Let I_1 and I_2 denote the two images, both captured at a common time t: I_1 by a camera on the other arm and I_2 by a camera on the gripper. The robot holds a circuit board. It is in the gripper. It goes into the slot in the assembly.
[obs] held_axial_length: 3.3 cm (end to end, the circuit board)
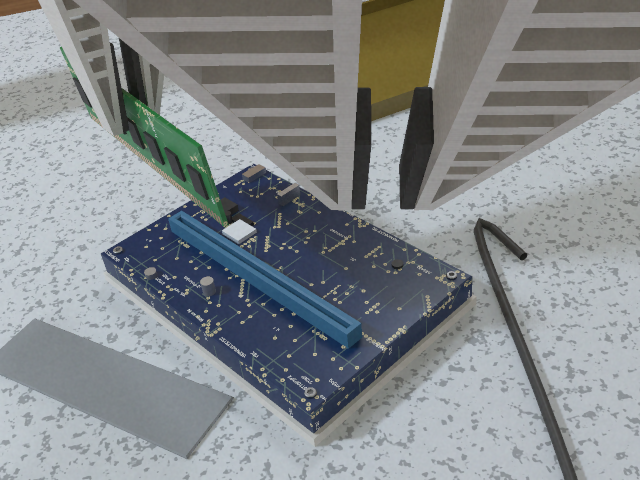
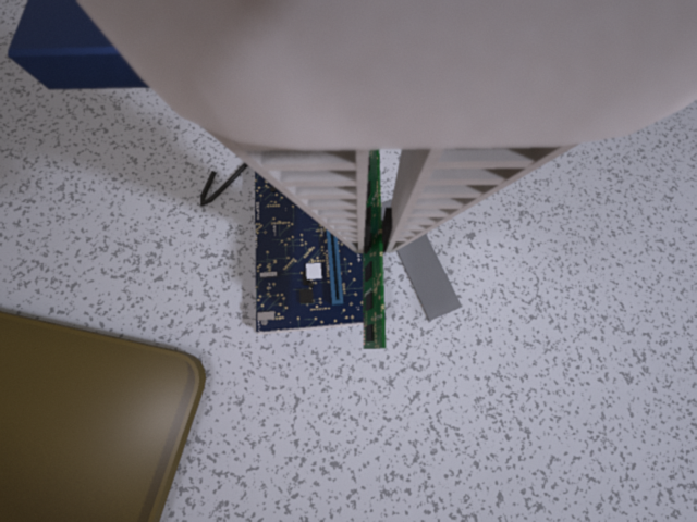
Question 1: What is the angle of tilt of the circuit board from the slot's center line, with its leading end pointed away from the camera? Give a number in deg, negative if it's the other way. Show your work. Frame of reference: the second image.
Leading end at (363, 252)
30 mm back along its center line: (378, 230)
If it were straight, that would be at (371, 231)
The difference has a component of 2.3 px away from the camera
At about 2.13 px/mm, that's 2.3 / 2.13 = 1.1 mm
Its tail end leans asin(1.1 / 30) = 2° that way, so its leading end points towards the camera
=> -2
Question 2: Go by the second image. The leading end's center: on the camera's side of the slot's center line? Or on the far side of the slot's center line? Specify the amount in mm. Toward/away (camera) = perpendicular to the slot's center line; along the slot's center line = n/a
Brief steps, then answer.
The second image: leading end at (363, 252), slot at (331, 228)
The first image: leading end at (152, 166), slot at (255, 265)
Let g be the gap along the axis, d the offset away from the second image's camera, and s the offset to the right in the second image
s ≈ 21.4 mm
In the second image it looks -12.2 mm out along the axis: 0.39 g + 0.91 d - 0.13 s = -12.2
In the first image it looks 42.8 mm out along the axis: 0.77 g - 0.6 d - 0.22 s = 42.8
Solving: g = 40.2 mm, d = -27.6 mm
=> 27.6 mm to the camera's side
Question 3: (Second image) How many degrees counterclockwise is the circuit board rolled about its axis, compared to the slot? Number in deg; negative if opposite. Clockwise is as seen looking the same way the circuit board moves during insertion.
-6
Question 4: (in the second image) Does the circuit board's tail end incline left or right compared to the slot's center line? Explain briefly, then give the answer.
Leading end at (363, 252)
30 mm back along its center line: (378, 230)
If it were straight, that would be at (371, 231)
The difference has a component of 6.9 px right
At about 2.3 px/mm, that's 6.9 / 2.3 = 3.0 mm
Its tail end leans asin(3.0 / 30) = 6° that way, so its leading end points left
=> right
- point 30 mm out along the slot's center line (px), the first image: (242, 202)
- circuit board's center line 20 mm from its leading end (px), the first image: (134, 121)
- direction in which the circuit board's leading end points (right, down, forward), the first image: [0.16, 0.71, 0.68]
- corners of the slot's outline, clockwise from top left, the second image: (325, 169), (327, 169), (338, 296), (335, 296)
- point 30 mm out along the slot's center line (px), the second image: (332, 208)
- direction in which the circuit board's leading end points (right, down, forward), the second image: [-0.18, 0.29, 0.94]
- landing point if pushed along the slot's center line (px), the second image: (356, 271)
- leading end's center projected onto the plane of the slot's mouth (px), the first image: (176, 250)
